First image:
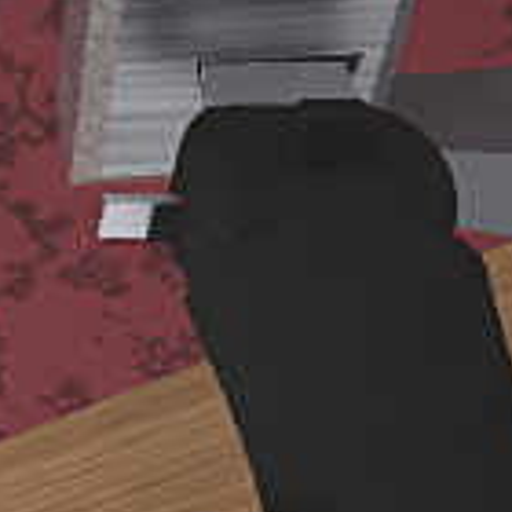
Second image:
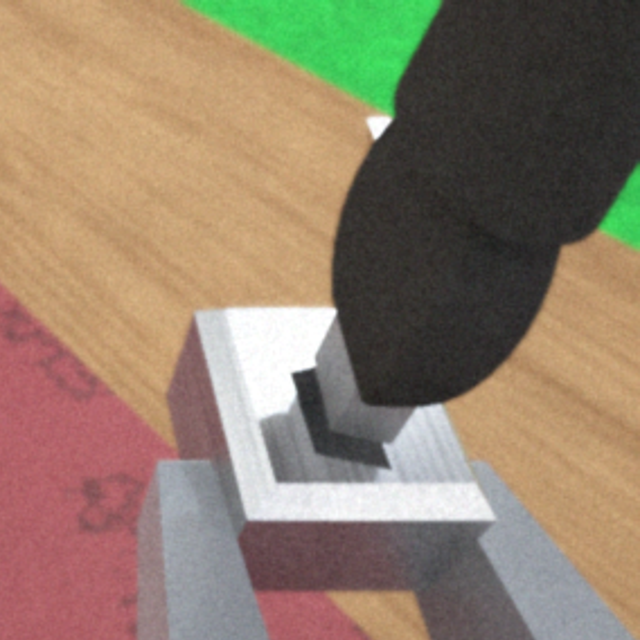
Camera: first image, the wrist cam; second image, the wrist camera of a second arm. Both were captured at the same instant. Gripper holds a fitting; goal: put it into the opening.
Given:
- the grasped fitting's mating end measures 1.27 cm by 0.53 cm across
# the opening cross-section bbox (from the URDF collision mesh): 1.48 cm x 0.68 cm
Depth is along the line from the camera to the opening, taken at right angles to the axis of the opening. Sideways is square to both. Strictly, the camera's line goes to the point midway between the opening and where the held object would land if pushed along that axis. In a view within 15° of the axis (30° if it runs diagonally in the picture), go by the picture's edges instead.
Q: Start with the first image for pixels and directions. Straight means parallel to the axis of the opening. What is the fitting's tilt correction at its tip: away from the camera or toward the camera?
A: The tip needs 2° away from the camera.
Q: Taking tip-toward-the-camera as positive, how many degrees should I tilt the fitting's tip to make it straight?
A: -2 degrees
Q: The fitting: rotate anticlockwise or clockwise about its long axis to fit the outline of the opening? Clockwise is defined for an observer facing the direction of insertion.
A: anticlockwise
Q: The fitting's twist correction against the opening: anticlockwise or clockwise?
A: The twist correction is anticlockwise.
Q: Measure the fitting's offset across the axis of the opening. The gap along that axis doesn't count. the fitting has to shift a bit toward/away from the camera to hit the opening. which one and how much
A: away, 1.6 mm
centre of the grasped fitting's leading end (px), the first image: (263, 88)
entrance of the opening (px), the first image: (273, 92)
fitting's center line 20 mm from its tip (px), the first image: (313, 229)
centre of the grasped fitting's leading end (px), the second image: (347, 395)
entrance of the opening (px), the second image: (335, 411)
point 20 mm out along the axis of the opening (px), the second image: (436, 243)
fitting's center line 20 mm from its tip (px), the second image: (446, 226)
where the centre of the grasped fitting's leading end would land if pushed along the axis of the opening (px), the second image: (343, 402)
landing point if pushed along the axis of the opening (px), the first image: (261, 82)
